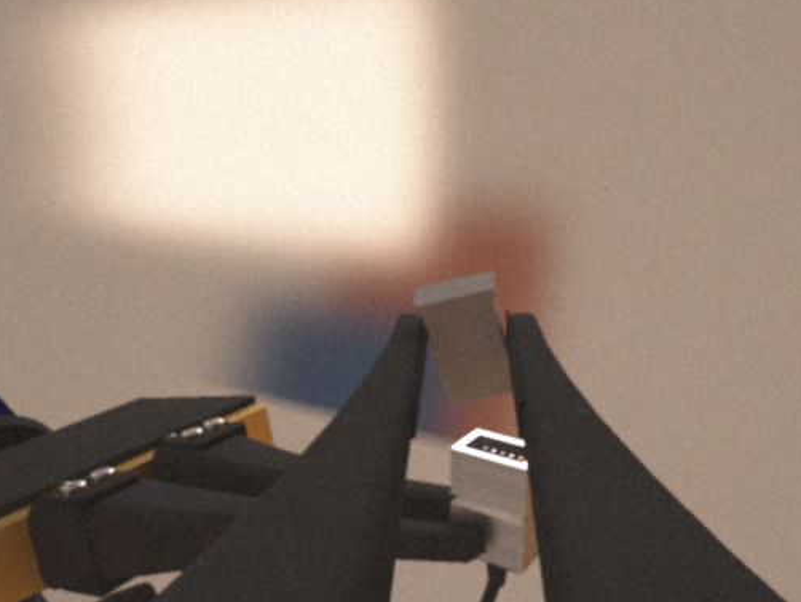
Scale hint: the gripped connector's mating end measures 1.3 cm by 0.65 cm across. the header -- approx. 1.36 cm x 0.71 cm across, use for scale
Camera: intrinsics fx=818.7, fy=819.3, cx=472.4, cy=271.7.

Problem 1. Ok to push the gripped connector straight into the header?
Not yet. Tilt the gripped connector's back end 14 degrees right and 13 degrees away from the camera, pivoting on its leading end. Twist it 31 degrees clockwise, as seen from its back end. Shift the gripped connector 3.5 mm right and 2.0 mm away from the camera. Then push it straight in.
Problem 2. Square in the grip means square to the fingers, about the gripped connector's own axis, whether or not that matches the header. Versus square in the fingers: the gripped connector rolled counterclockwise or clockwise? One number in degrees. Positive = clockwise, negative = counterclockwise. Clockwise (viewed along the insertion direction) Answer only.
-1
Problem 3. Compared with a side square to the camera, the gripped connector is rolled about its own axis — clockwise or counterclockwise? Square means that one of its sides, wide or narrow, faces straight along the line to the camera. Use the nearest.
Clockwise
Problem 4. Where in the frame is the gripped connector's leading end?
[483, 389]
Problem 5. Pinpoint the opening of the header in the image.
[500, 448]
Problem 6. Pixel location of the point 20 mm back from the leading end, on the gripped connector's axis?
[457, 300]
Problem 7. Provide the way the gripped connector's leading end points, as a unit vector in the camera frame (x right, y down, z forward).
[0.24, 0.87, 0.43]
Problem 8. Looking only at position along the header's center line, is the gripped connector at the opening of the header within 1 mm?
No
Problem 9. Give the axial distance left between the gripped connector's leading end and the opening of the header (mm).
12.9 mm
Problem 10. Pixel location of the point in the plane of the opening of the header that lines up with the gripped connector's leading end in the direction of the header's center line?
[482, 452]
